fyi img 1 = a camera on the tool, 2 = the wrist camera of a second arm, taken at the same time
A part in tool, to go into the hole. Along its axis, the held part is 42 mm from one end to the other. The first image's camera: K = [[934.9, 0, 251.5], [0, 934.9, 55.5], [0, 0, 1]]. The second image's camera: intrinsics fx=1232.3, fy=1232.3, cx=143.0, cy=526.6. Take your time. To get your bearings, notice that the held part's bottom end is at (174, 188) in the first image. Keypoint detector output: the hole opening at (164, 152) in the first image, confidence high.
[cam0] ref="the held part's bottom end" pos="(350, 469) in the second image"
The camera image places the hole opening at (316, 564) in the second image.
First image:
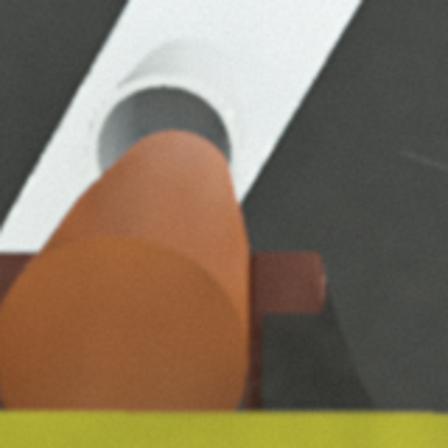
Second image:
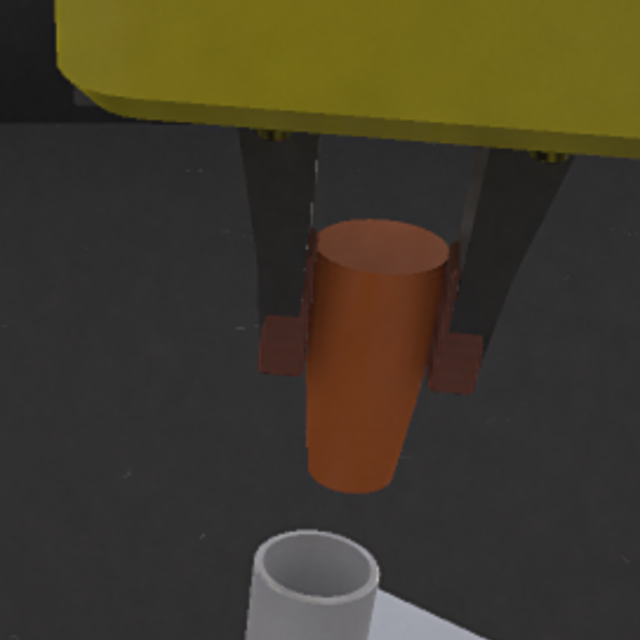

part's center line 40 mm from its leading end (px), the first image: (123, 345)
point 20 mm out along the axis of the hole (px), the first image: (147, 189)
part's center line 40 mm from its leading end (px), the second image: (380, 258)
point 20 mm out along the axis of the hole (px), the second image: (329, 472)
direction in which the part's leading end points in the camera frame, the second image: [-0.02, 0.80, 0.60]
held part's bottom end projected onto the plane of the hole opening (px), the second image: (335, 565)
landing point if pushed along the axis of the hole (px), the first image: (187, 149)
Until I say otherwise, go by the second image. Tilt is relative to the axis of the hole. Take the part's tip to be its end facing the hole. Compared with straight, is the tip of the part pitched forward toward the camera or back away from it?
The tip is pitched back away from the camera.
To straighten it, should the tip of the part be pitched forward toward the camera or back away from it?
The tip should be pitched forward toward the camera.
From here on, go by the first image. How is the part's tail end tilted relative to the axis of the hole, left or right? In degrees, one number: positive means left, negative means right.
+1
